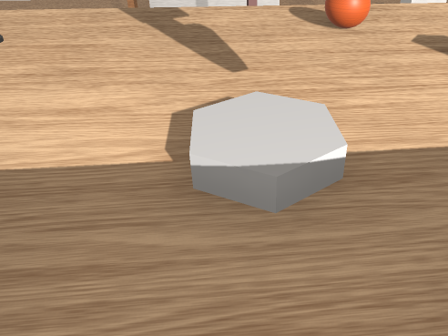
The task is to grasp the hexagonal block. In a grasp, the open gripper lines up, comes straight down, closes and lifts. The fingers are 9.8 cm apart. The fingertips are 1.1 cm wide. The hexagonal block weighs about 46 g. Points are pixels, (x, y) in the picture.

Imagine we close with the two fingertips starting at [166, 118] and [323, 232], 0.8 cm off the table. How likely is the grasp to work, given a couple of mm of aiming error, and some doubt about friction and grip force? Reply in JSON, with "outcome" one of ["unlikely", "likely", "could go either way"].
{"outcome": "could go either way"}
